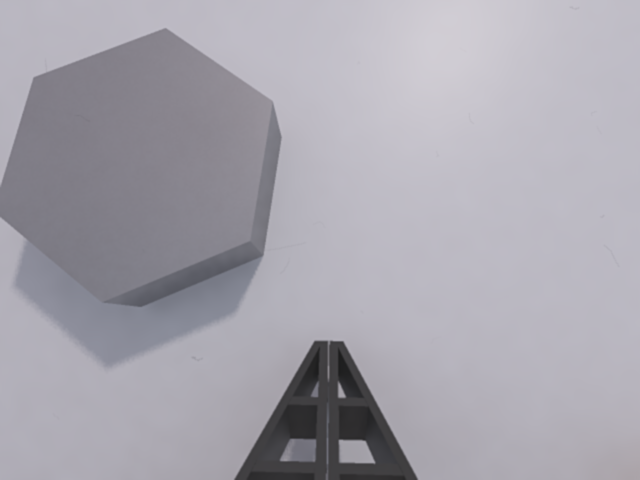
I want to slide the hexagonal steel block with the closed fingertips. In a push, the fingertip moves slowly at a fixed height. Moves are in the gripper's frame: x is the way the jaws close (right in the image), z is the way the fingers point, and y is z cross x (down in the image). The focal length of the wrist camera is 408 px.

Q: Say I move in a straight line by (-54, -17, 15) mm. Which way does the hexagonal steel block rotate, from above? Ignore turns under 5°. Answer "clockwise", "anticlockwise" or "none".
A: clockwise
